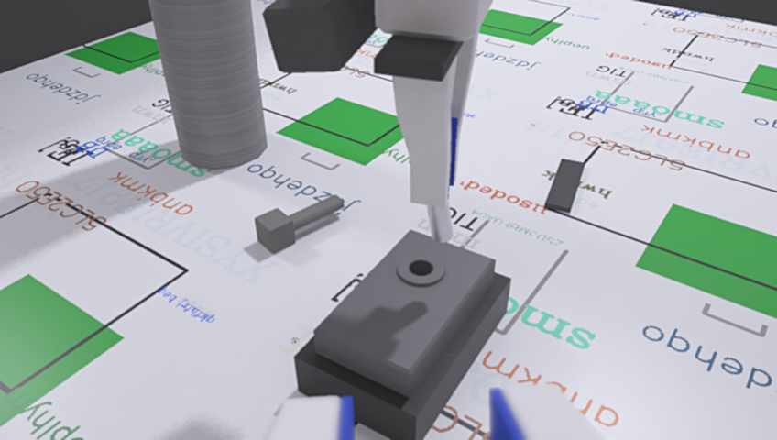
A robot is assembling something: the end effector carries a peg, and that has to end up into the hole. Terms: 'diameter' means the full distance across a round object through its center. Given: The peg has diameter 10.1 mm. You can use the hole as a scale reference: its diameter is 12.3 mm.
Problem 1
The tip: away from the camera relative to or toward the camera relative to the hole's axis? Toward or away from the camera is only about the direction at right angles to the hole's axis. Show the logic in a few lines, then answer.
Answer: Tip at [442, 238], hole at [421, 267]
Gap along the axis ≈ 27.1 mm
Pushed straight in, it lands at [440, 282]
Its miss has a component of 13.5 px toward the camera
Scale that way ≈ 1.32 px/mm
Offset = 13.5 / 1.32 = 10.2 mm
So: toward

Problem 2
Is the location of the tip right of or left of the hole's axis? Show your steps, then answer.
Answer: Tip at [442, 238], hole at [421, 267]
Gap along the axis ≈ 27.1 mm
Pushed straight in, it lands at [440, 282]
Its miss has a component of 20.0 px right
Scale that way ≈ 2.03 px/mm
Offset = 20.0 / 2.03 = 9.9 mm
So: right

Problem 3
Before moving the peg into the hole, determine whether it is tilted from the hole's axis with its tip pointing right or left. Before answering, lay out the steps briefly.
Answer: Tip at [442, 238]
10 mm back along its center line: [440, 220]
If it were straight, that would be at [443, 220]
The difference has a component of 3.8 px left
At about 2.21 px/mm, that's 3.8 / 2.21 = 1.7 mm
Its upper end leans asin(1.7 / 10) = 10° that way, so its tip points right
So: right

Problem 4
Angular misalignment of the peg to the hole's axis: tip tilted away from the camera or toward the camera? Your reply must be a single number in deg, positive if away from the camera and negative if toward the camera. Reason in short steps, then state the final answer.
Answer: Tip at [442, 238]
10 mm back along its center line: [440, 220]
If it were straight, that would be at [443, 220]
The difference has a component of 0.4 px away from the camera
At about 1.29 px/mm, that's 0.4 / 1.29 = 0.3 mm
Its upper end leans asin(0.3 / 10) = 2° that way, so its tip points toward the camera
So: -2

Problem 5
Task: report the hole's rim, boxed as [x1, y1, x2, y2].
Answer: [409, 259, 433, 275]

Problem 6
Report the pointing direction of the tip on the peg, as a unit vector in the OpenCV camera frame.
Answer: [0.17, 0.82, 0.55]
